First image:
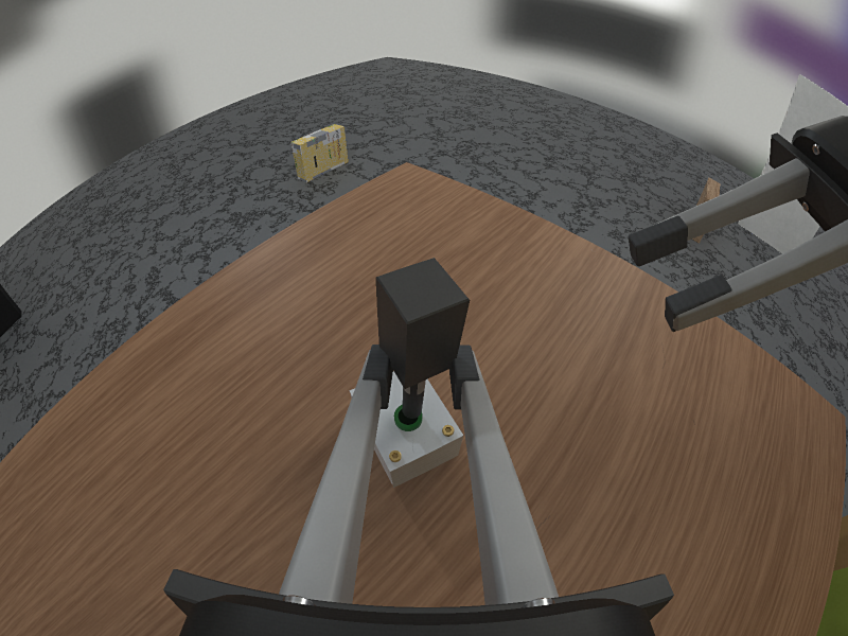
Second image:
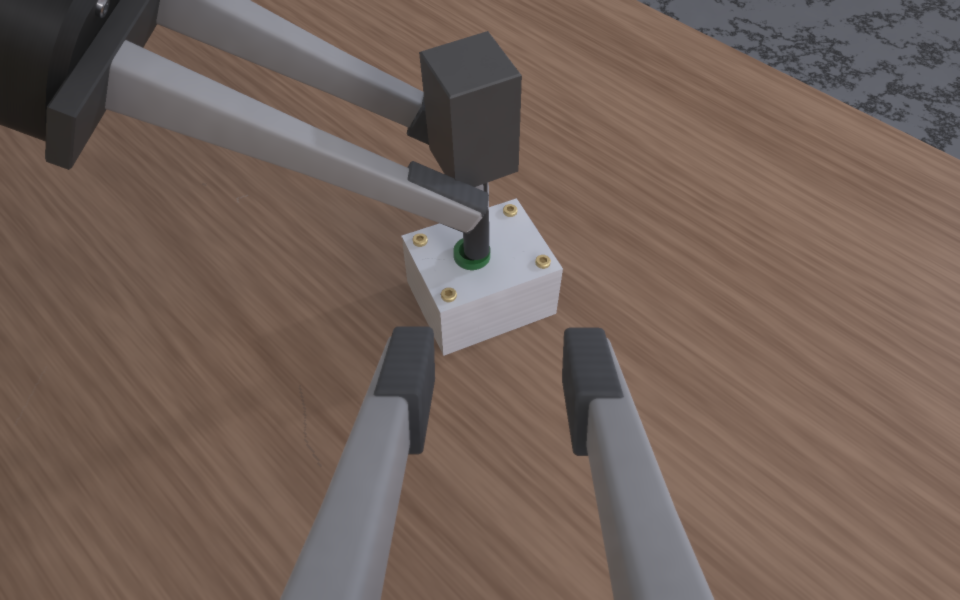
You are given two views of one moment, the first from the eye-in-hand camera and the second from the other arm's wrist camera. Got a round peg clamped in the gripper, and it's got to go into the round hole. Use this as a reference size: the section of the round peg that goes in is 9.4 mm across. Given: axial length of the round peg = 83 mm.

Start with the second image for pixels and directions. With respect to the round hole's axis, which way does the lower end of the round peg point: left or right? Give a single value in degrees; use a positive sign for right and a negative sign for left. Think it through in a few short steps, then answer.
Lower end at (476, 249)
50 mm back along its center line: (473, 150)
If it were straight, that would be at (476, 145)
The difference has a component of 3.6 px left
At about 3.24 px/mm, that's 3.6 / 3.24 = 1.1 mm
Its top leans asin(1.1 / 50) = 1° that way, so its lower end points right
Answer: 1

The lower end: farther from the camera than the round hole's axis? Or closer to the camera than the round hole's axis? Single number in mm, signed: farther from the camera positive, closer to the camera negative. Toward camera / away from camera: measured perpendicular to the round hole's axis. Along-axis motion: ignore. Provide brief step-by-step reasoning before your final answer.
The second image: lower end at (476, 249), round hole at (472, 250)
The first image: lower end at (412, 409), round hole at (408, 415)
Let g be the gap along the axis, d the offset away from the second image's camera, and s the offset to the right in the second image
s ≈ 1.8 mm
In the second image it looks 0.2 mm out along the axis: 0.65 g + 0.76 d = 0.2
In the first image it looks 2.0 mm across the axis (right is positive): -1.0 d - 0.01 s = 2.0
Solving: g = 2.7 mm, d = -2.0 mm
Answer: -2.0

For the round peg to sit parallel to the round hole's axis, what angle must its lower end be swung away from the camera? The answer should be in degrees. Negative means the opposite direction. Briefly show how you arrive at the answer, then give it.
Lower end at (476, 249)
50 mm back along its center line: (473, 150)
If it were straight, that would be at (476, 145)
The difference has a component of 5.5 px closer to the camera
At about 2.2 px/mm, that's 5.5 / 2.2 = 2.5 mm
Its top leans asin(2.5 / 50) = 3° that way, so its lower end points farther from the camera
Answer: -3
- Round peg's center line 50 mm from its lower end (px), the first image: (416, 350)
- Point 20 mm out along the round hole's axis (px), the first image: (407, 395)
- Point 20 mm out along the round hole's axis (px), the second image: (471, 212)
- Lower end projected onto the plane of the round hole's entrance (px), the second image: (476, 254)
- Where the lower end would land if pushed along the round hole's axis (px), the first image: (412, 412)
